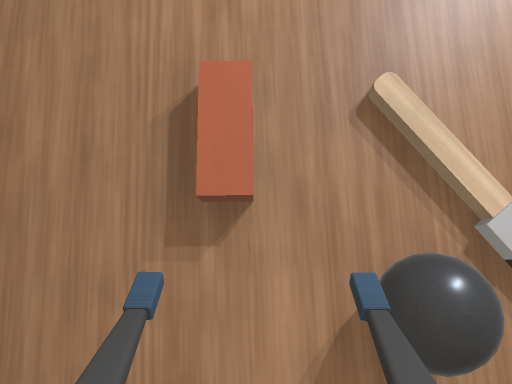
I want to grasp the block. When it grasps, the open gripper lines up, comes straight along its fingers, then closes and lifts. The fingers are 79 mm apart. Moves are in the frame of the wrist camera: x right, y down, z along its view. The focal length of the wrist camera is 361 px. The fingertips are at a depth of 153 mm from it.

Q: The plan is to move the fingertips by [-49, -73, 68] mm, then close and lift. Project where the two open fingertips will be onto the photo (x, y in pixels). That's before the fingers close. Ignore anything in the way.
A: [112, 132] and [240, 133]

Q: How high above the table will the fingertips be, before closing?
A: 15 mm

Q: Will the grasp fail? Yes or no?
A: Yes

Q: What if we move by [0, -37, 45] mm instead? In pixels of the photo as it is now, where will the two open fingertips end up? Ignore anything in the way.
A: [184, 191] and [328, 191]

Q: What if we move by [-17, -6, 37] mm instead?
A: [149, 249] and [299, 249]

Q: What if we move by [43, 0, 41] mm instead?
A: [263, 259] and [410, 260]
